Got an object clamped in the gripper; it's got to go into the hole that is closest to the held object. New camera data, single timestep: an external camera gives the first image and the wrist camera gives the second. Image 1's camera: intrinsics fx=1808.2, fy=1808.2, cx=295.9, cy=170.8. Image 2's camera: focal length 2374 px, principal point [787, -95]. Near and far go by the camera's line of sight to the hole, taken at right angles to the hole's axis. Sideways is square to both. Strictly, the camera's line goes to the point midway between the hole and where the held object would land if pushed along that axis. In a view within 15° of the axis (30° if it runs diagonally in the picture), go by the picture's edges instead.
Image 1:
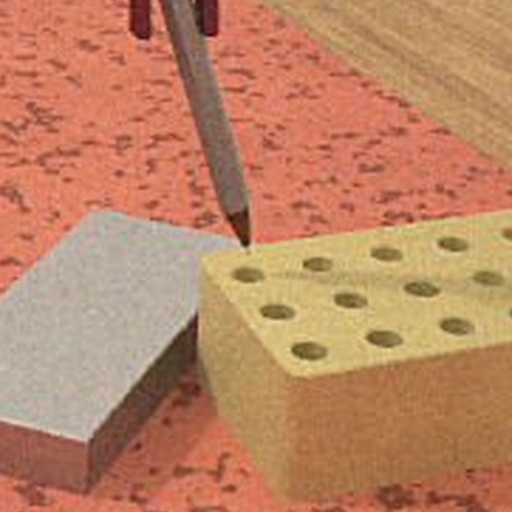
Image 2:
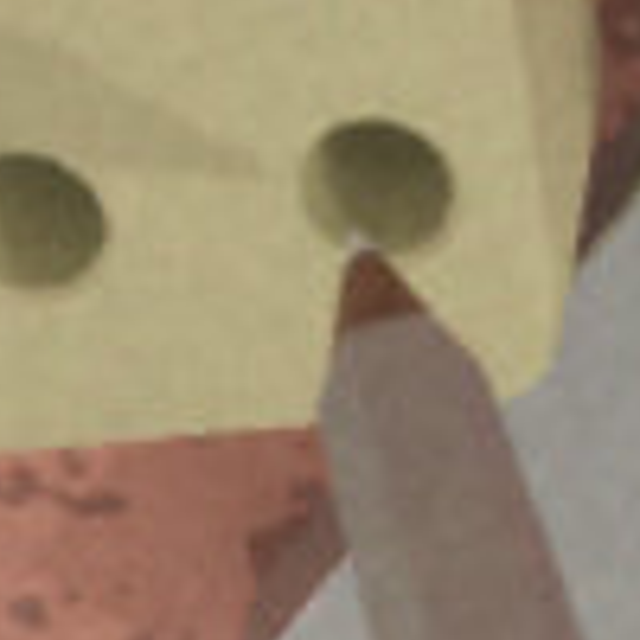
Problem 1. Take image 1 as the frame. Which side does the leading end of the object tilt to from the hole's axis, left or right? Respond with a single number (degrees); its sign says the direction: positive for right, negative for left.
16
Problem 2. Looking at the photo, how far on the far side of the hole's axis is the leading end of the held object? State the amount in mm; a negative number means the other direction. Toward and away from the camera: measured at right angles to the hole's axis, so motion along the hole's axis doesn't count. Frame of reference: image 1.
0.1
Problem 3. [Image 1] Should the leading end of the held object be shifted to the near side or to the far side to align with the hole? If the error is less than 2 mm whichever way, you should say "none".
none
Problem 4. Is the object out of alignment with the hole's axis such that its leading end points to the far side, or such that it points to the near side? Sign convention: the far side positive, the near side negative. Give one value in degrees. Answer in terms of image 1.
6
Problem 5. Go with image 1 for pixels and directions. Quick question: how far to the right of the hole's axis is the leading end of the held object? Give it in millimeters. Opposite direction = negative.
0.2
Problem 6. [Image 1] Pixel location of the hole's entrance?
[248, 273]
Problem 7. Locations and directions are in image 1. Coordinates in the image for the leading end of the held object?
[250, 256]
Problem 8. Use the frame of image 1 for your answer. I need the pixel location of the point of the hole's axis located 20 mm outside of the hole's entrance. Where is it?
[251, 214]
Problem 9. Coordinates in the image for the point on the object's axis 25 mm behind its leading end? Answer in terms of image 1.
[230, 187]
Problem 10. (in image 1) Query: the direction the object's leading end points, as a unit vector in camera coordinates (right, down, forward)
[0.22, 0.84, 0.49]
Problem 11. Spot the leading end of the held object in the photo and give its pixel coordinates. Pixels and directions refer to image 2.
[355, 236]
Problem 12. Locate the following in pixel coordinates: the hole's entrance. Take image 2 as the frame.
[373, 194]
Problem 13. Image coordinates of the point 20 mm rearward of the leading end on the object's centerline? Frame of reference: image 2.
[402, 394]
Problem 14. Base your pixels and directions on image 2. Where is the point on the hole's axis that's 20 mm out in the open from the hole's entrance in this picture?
[319, 351]
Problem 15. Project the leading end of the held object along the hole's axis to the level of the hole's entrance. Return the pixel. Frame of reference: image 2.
[369, 195]
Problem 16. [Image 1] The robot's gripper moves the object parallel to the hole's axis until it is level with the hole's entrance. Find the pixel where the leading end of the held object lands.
[249, 273]
